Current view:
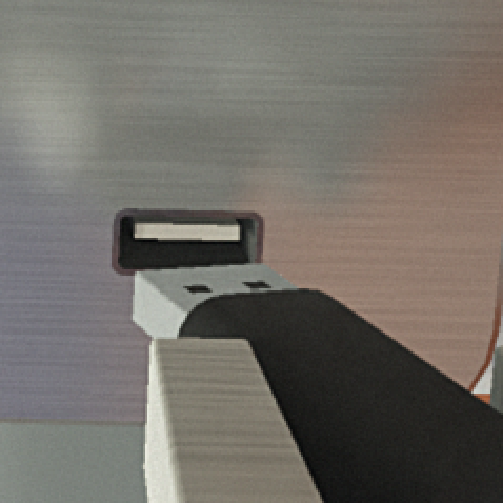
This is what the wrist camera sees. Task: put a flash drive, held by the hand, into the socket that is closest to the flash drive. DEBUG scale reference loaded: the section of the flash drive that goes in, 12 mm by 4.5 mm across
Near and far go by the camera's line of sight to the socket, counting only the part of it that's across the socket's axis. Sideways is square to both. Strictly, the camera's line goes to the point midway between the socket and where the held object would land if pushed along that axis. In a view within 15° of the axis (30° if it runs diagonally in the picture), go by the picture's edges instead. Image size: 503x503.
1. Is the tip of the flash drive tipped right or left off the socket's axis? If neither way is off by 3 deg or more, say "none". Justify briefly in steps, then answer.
Tip at (198, 291)
30 mm back along its center line: (364, 421)
If it were straight, that would be at (251, 414)
The difference has a component of 101.1 px right
At about 14.12 px/mm, that's 101.1 / 14.12 = 7.2 mm
Its tail end leans asin(7.2 / 30) = 14° that way, so its tip points left
Answer: left

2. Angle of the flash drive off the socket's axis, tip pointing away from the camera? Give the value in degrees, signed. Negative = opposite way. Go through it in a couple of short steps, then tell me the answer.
Tip at (198, 291)
30 mm back along its center line: (364, 421)
If it were straight, that would be at (251, 414)
The difference has a component of 56.2 px away from the camera
At about 13.09 px/mm, that's 56.2 / 13.09 = 4.3 mm
Its tail end leans asin(4.3 / 30) = 8° that way, so its tip points toward the camera
Answer: -8

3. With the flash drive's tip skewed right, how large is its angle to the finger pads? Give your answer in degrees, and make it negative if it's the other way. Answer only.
-16
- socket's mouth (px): (187, 243)
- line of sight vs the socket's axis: 17 deg
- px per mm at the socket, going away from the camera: 10.3
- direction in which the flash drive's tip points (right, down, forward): [-0.26, -0.27, 0.93]
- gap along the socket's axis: 15.1 mm
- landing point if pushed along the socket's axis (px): (178, 243)
